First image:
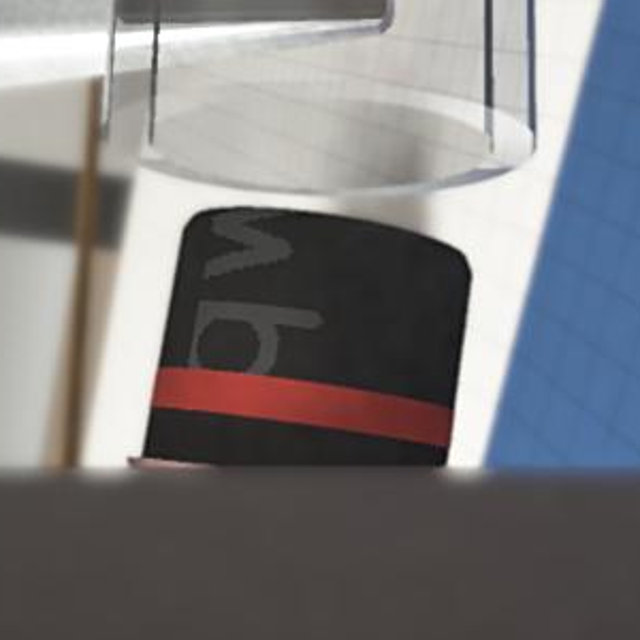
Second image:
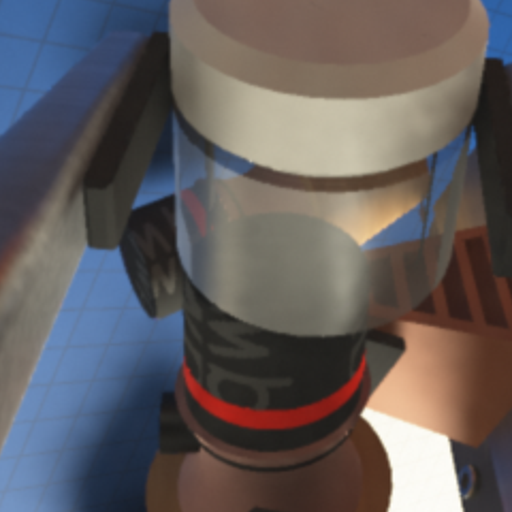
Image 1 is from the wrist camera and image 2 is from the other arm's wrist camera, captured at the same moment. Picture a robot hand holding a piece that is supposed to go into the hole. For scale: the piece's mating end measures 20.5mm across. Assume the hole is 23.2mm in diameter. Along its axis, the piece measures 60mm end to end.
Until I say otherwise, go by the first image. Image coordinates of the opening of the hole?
(322, 148)
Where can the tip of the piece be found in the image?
(330, 241)
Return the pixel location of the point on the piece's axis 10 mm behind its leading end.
(308, 383)
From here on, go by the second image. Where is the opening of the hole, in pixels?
(316, 226)
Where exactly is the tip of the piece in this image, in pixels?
(277, 264)
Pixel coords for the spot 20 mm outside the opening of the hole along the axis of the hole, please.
(307, 353)
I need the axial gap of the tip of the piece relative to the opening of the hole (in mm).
5.6 mm
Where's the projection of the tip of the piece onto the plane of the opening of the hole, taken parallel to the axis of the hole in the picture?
(279, 225)
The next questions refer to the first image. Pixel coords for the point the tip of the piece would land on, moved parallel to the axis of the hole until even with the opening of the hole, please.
(332, 163)
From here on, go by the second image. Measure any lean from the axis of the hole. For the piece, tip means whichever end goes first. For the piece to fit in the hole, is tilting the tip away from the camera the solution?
No
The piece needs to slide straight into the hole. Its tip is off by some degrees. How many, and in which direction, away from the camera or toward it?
7 degrees, away from the camera.
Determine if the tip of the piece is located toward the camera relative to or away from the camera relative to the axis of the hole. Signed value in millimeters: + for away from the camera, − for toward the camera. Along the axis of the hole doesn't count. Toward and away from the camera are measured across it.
0.0
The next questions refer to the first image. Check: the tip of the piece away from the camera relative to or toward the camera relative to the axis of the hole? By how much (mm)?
away, 3.9 mm
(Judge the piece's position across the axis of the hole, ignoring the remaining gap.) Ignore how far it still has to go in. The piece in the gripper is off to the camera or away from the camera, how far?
Away from the camera, 3.9 mm.
